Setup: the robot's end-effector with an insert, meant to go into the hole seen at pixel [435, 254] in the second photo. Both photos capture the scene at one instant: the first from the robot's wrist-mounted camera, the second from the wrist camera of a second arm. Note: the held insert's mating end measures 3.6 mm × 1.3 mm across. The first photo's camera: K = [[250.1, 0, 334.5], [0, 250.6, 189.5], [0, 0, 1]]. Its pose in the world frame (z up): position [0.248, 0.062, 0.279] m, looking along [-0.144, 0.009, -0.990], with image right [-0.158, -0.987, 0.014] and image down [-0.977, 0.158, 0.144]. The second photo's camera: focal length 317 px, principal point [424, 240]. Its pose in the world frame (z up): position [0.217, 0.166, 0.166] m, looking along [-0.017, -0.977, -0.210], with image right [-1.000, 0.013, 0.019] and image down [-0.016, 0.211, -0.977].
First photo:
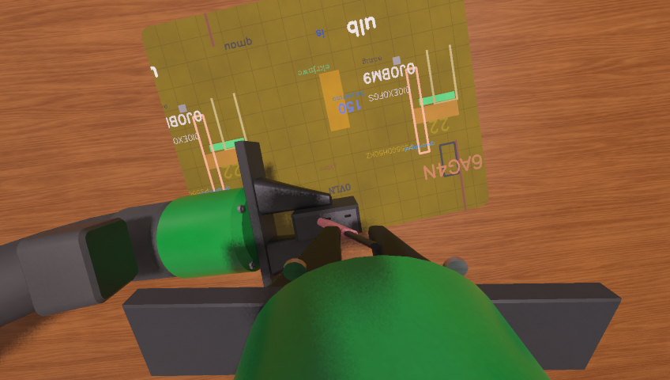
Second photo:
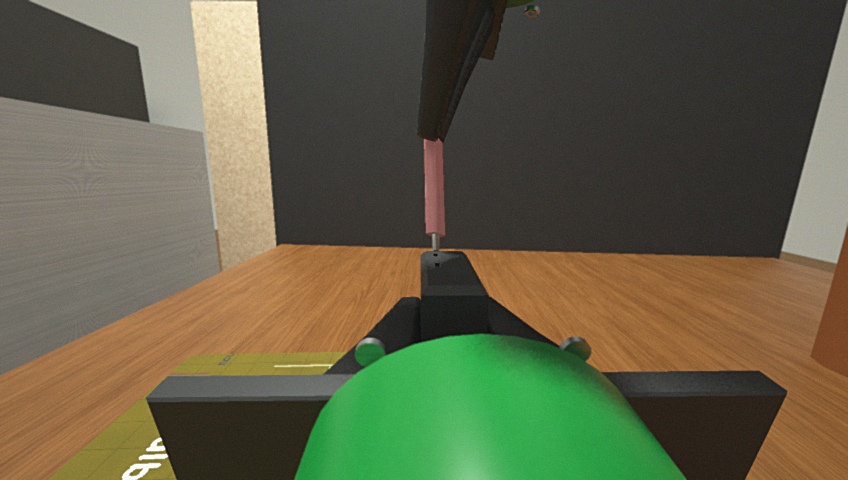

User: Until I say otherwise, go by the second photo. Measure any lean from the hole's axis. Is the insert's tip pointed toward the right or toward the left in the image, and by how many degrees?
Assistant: Toward the right, 2°
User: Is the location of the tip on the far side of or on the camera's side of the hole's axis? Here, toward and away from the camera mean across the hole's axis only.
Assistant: camera's side
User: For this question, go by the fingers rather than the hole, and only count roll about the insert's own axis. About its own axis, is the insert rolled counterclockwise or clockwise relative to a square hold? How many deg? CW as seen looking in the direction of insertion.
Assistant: Unclear from this view: probably between 38° clockwise and 0°. I'd look again from closer, or from another side.
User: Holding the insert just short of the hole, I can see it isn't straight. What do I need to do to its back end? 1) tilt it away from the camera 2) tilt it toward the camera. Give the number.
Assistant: 2
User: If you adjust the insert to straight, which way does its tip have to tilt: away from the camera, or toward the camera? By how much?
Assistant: Away from the camera, 23 degrees
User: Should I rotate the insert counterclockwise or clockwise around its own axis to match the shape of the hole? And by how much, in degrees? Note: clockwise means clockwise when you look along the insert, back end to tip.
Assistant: Can't tell exactly from this view: somewhere between 4° counterclockwise and 42° counterclockwise. A closer look or another angle would help.
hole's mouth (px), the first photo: [347, 215]
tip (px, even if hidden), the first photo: [321, 221]
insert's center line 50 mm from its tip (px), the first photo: [365, 241]
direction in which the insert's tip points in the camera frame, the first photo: [-0.39, -0.04, 0.92]
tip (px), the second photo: [436, 250]
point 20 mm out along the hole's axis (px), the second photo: [436, 197]
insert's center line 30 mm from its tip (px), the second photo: [433, 157]
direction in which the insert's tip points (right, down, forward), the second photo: [0.02, 0.98, -0.18]
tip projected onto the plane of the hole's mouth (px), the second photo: [436, 267]
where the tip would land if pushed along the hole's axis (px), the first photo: [321, 218]
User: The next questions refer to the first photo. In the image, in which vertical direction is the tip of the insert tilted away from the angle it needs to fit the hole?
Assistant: Down
